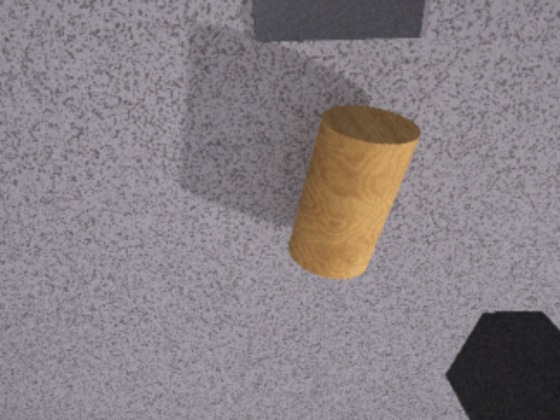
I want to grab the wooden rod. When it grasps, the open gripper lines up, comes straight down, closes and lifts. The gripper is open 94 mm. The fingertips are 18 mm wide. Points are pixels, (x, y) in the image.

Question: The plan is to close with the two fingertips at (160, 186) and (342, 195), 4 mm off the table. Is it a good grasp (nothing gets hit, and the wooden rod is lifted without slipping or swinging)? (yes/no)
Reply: no
